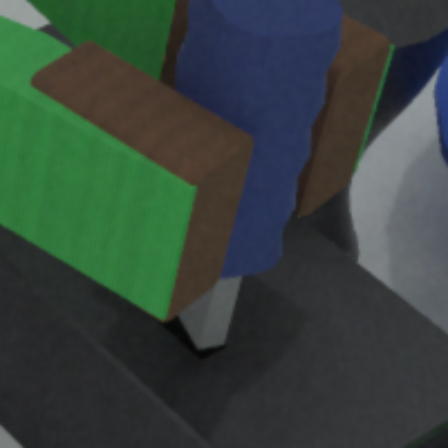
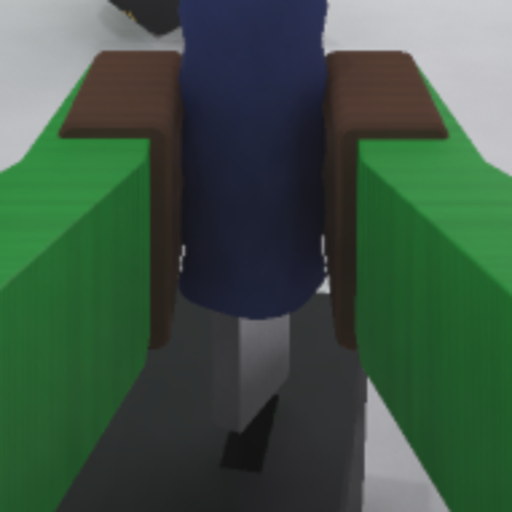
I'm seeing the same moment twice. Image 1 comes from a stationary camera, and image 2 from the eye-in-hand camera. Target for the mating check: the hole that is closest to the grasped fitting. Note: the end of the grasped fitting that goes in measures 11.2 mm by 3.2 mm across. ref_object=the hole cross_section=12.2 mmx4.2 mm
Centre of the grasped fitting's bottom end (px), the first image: (191, 315)
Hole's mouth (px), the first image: (179, 321)
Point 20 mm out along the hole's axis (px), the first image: (205, 197)
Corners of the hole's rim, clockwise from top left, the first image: (132, 297), (157, 284), (227, 345), (201, 359)
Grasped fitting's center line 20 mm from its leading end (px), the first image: (222, 189)
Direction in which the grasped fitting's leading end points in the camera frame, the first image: [-0.05, 0.77, 0.64]
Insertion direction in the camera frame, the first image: [-0.03, 0.76, 0.65]
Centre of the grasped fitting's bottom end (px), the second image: (252, 400)
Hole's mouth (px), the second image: (250, 429)
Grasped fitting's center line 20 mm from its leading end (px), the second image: (253, 219)
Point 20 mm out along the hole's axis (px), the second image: (255, 246)
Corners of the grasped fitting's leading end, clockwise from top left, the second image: (263, 369), (287, 377), (240, 433), (215, 424)
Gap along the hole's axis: 2.2 mm
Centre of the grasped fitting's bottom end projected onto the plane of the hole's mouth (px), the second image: (251, 420)
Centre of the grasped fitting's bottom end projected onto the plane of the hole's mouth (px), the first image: (188, 328)

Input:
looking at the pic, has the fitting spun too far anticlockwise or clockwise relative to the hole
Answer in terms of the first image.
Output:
clockwise

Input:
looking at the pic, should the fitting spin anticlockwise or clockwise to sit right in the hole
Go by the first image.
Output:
anticlockwise

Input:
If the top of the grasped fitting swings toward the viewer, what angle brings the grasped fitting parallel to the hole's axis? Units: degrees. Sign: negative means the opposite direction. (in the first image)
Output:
+1

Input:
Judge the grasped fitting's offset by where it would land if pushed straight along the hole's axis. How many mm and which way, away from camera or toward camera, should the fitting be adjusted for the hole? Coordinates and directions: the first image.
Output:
0.9 mm away from the camera.

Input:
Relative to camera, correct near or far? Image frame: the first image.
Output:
Far

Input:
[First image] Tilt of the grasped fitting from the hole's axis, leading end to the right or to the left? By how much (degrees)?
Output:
1° left

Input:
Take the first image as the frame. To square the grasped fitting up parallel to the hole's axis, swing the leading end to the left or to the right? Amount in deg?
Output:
1° right

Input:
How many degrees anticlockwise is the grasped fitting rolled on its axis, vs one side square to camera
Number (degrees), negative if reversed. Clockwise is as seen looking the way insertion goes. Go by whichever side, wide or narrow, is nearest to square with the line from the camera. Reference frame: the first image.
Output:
+34

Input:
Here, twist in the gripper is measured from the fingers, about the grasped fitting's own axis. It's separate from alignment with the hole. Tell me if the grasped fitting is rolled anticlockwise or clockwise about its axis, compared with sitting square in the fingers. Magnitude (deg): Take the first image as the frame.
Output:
29° clockwise
